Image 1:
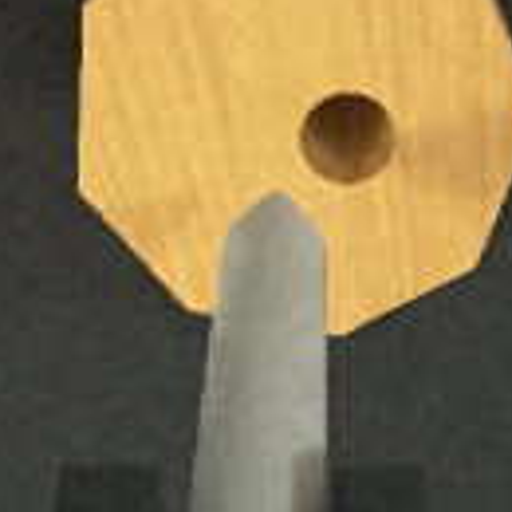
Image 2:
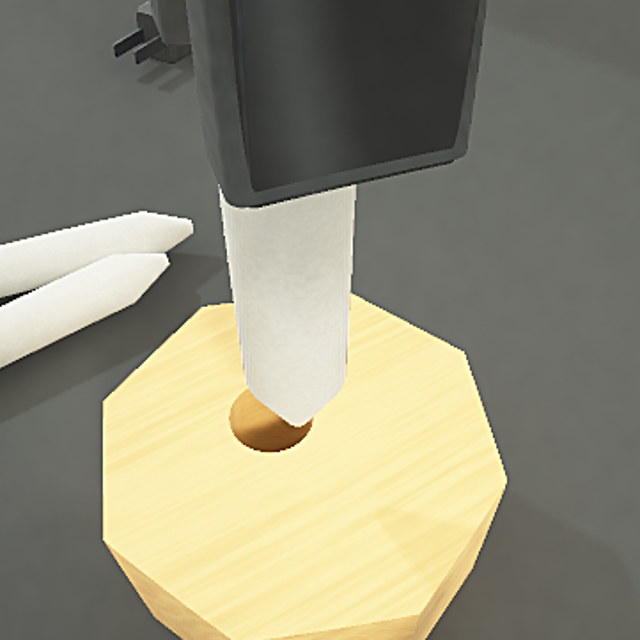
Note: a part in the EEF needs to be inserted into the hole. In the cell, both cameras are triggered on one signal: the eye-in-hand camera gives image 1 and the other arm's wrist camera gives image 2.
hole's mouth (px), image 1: [347, 140]
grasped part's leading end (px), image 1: [277, 201]
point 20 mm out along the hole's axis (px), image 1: [355, 206]
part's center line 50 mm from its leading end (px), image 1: [263, 425]
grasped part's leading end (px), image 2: [297, 416]
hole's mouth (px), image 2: [271, 416]
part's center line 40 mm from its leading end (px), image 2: [289, 247]
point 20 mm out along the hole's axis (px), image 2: [262, 350]
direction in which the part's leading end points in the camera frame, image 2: [-0.03, 0.60, 0.80]
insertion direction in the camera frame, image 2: [-0.01, 0.64, 0.77]
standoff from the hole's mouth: 15.8 mm
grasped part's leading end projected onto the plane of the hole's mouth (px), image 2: [301, 463]
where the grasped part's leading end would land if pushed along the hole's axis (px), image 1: [276, 149]
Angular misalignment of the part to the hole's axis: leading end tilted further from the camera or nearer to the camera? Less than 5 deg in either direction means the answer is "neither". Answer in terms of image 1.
neither
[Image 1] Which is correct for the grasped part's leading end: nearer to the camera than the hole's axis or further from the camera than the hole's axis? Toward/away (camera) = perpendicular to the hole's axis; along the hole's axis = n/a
further
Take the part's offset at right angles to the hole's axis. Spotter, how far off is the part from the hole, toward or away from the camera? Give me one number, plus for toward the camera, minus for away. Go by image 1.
-0.9 mm
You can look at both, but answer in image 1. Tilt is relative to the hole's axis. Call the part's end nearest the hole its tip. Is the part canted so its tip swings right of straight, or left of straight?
Right
